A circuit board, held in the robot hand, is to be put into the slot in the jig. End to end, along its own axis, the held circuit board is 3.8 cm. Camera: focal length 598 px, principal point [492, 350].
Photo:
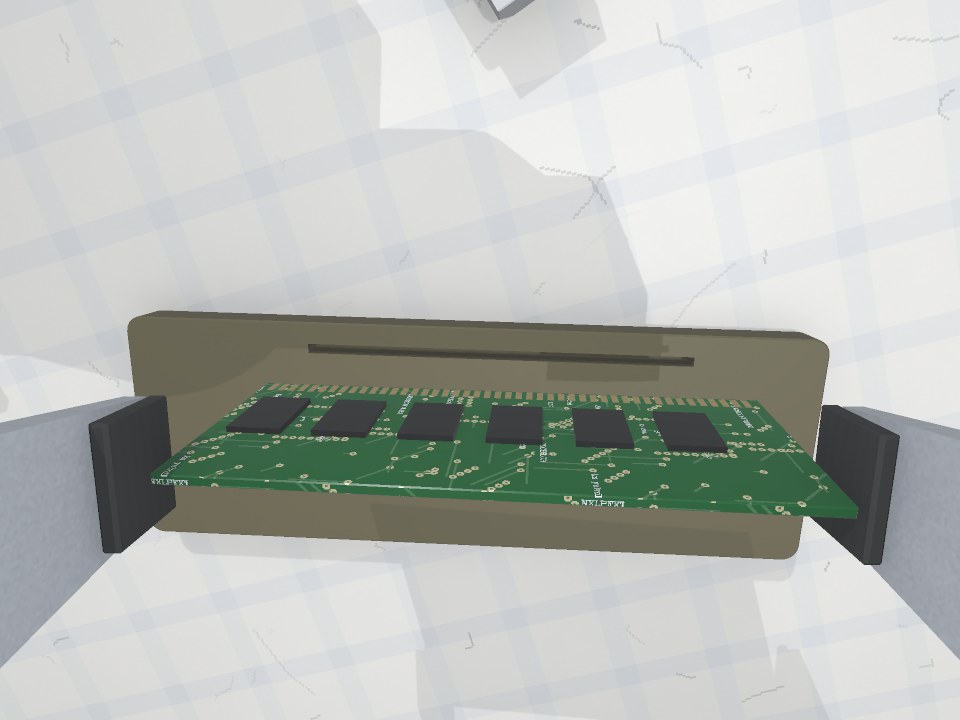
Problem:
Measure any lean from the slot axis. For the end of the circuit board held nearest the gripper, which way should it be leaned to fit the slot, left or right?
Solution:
right
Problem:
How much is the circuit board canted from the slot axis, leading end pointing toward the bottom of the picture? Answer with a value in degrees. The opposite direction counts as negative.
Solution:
-3
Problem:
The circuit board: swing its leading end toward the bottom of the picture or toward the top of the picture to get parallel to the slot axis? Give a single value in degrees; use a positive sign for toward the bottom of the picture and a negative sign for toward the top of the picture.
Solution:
3
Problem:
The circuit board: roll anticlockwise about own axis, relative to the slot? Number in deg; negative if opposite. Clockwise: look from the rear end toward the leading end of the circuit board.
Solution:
1
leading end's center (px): [505, 395]
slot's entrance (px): [499, 355]
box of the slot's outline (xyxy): [314, 344, 687, 366]
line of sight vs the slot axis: 14 degrees
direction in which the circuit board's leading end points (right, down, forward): [0.08, -0.28, 0.96]
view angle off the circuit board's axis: 21 degrees
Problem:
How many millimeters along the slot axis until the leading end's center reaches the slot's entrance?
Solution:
Hard to tell from nearly end-on: roughly 21 to 36 mm. A side view would settle it.
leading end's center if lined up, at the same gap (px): [494, 394]
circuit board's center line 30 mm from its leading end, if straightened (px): [501, 457]
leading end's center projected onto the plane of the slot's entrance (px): [507, 355]
